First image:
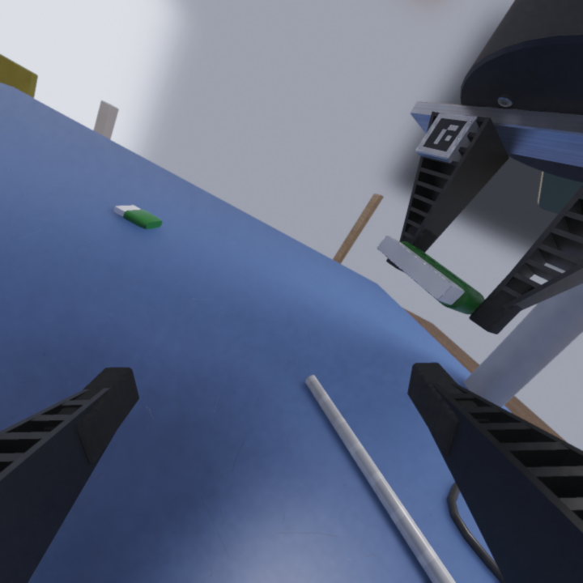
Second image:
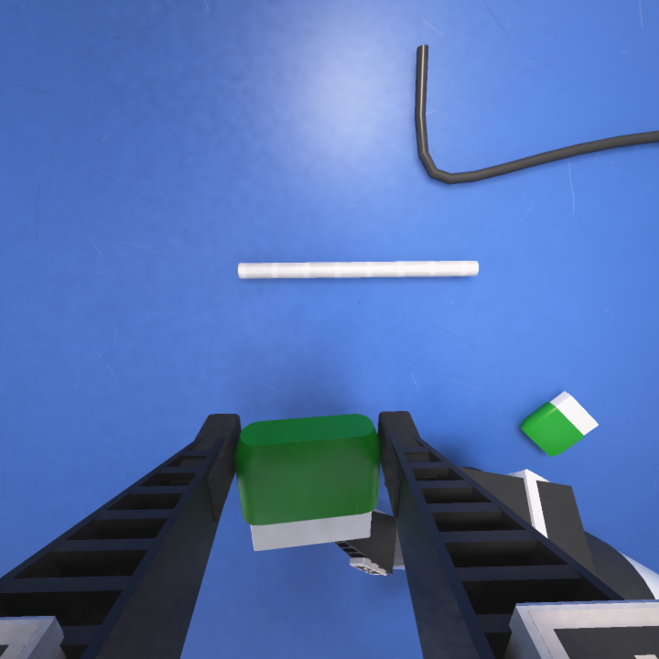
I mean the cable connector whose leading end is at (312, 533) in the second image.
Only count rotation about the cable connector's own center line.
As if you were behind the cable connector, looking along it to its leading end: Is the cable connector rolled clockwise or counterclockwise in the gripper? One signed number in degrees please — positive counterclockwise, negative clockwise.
5.3
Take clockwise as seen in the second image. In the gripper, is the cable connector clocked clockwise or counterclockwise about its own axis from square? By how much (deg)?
Counterclockwise, 5.3°
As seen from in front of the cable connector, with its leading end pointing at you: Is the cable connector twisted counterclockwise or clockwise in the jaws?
Clockwise
